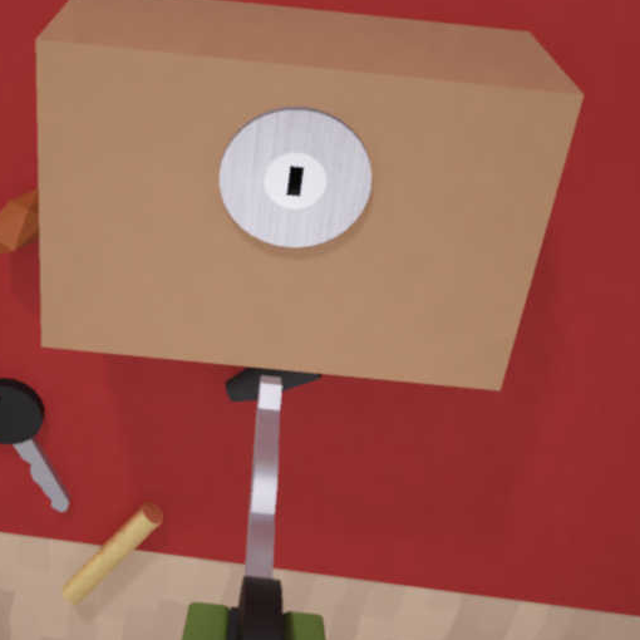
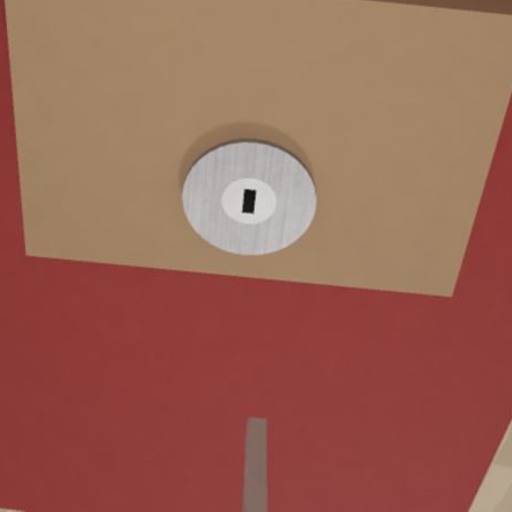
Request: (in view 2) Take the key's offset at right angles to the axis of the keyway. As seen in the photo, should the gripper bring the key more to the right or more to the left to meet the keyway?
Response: It should bring it more to the left.

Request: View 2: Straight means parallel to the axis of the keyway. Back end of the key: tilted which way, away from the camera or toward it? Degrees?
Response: Toward the camera, 11°

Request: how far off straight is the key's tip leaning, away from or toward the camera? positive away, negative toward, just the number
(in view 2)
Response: +11°
